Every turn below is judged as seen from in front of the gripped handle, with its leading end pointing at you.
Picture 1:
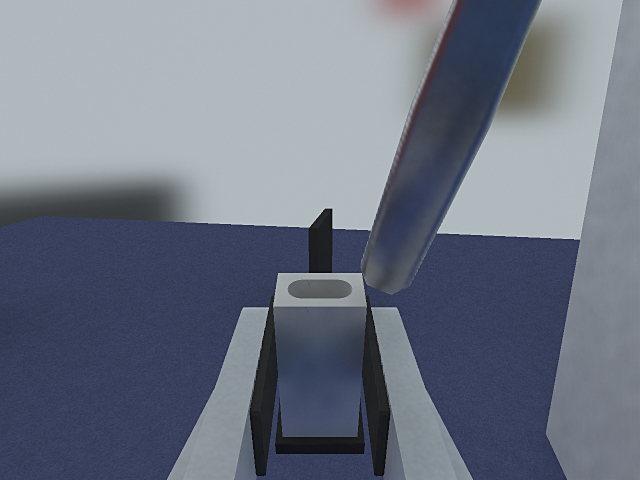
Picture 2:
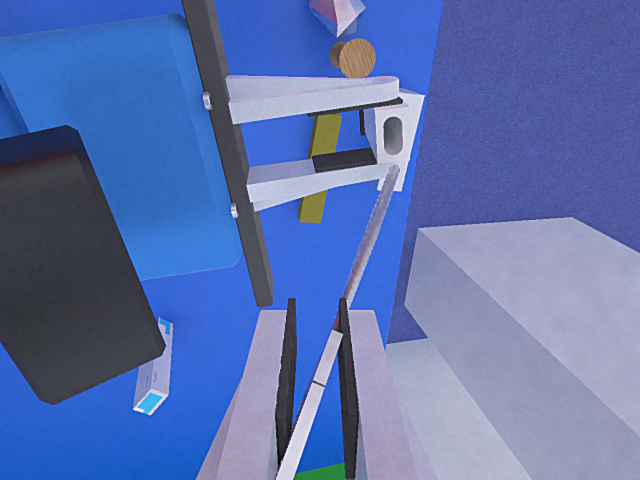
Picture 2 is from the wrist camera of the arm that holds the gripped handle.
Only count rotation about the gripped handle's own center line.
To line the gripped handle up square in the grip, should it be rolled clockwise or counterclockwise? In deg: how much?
Clockwise, 14°
